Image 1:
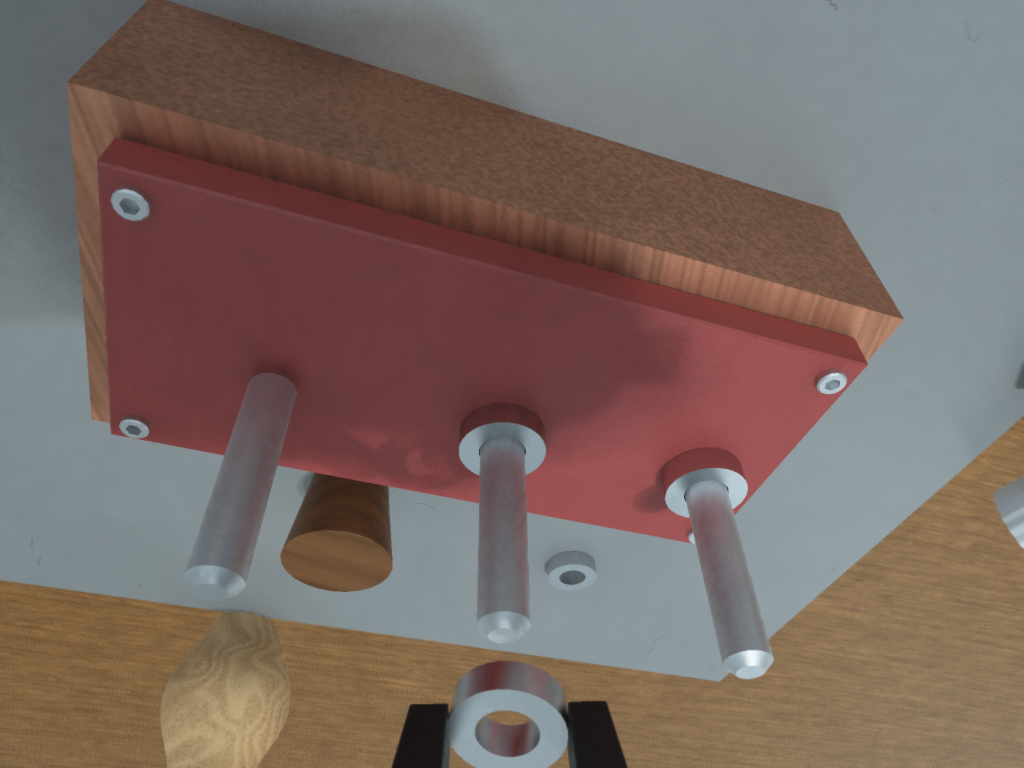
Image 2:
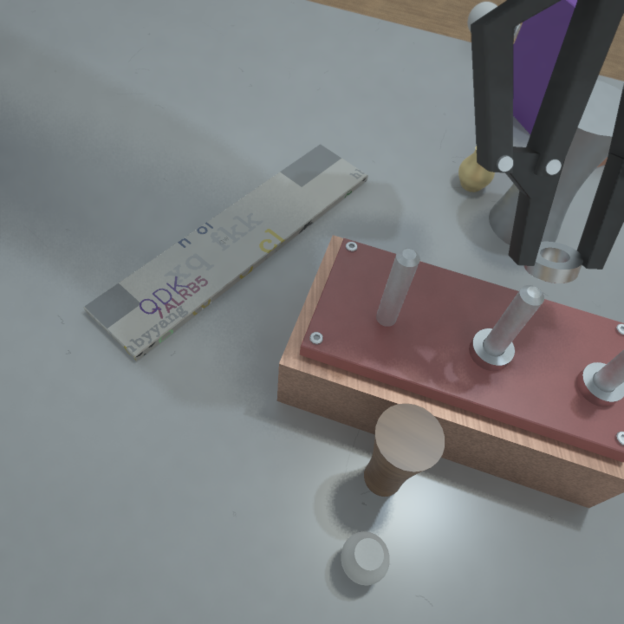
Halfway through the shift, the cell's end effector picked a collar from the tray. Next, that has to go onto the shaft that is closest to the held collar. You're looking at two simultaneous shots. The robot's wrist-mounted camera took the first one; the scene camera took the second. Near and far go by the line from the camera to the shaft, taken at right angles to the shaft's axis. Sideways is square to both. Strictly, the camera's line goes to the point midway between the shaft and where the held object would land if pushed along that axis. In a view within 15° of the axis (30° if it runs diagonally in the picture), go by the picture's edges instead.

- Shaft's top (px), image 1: (503, 635)
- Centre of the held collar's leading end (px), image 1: (510, 702)
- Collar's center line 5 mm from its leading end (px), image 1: (507, 729)
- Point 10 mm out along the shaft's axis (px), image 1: (504, 693)
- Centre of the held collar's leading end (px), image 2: (550, 269)
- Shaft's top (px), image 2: (534, 292)
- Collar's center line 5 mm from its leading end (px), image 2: (554, 257)
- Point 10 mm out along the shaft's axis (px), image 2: (546, 276)
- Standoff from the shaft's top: 12.2 mm
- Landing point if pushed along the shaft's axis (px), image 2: (535, 288)
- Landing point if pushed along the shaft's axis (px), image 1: (509, 631)
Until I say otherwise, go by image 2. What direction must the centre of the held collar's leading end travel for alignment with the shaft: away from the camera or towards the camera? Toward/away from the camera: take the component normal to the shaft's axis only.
Towards
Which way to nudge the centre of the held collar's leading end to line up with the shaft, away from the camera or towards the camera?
Towards
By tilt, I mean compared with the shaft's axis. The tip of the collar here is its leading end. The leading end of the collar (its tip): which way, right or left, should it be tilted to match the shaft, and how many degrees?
Left, 16°
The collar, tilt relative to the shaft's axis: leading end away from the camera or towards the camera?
Towards
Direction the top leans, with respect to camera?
Away from the camera.
